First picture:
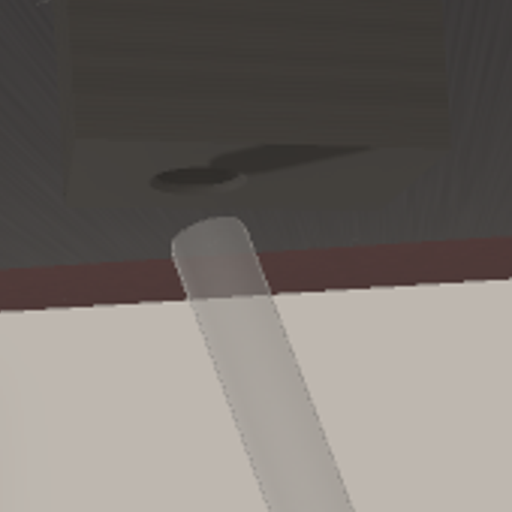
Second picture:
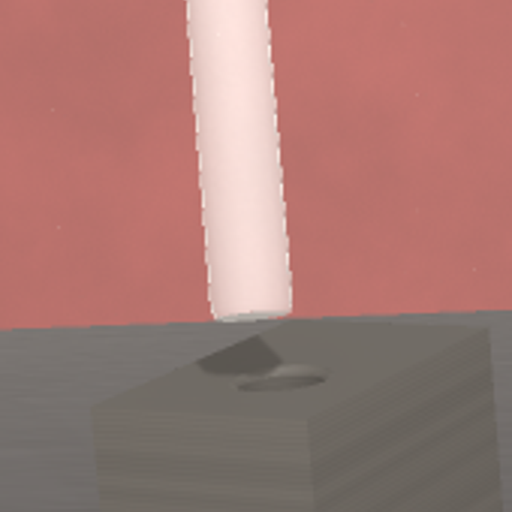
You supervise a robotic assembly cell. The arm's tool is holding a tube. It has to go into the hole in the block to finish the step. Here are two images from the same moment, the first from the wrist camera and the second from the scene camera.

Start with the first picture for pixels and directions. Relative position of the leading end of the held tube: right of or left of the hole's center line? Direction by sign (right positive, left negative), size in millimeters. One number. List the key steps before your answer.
Leading end at (206, 233), hole at (198, 181)
Gap along the axis ≈ 6.7 mm
Pushed straight in, it lands at (202, 174)
Its miss has a component of 4.6 px right
Scale that way ≈ 8.8 px/mm
Offset = 4.6 / 8.8 = 0.5 mm
=> 0.5
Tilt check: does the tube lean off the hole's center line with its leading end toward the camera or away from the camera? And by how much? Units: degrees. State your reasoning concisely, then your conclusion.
If it were straight, the tube would be seen about 77° from end-on
It's seen about 70° from end-on
Its back end leans 77 - 70 = 7° toward the camera, so its leading end points away from the camera
=> away, 7 degrees
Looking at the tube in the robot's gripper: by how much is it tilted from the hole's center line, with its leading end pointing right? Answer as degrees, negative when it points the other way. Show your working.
Leading end at (206, 233)
30 mm back along its center line: (298, 478)
If it were straight, that would be at (221, 497)
The difference has a component of 76.9 px right
At about 8.98 px/mm, that's 76.9 / 8.98 = 8.6 mm
Its back end leans asin(8.6 / 30) = 17° that way, so its leading end points left
=> -17
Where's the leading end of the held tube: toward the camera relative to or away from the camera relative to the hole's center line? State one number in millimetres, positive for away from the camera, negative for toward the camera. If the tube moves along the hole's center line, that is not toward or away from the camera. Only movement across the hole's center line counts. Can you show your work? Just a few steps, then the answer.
The first picture: leading end at (206, 233), hole at (198, 181)
The second picture: leading end at (252, 316), hole at (281, 378)
Let g be the gap along the axis, d the offset away from the first picture's camera, and s the offset to the right in the first picture
s ≈ 0.5 mm
In the first picture it looks 5.7 mm out along the axis: 0.96 g + 0.27 d = 5.7
In the second picture it looks -2.5 mm across the axis (right is positive): 0.91 d + 0.4 s = -2.5
Solving: g = 6.8 mm, d = -3.0 mm
=> -3.0
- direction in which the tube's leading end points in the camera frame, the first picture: [-0.36, -0.93, 0.10]
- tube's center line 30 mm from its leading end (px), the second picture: (230, 48)
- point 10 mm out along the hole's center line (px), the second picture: (273, 287)
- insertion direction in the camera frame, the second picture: [0.07, 0.99, 0.12]
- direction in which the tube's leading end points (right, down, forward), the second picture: [0.11, 0.98, -0.19]
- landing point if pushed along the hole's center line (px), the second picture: (257, 376)
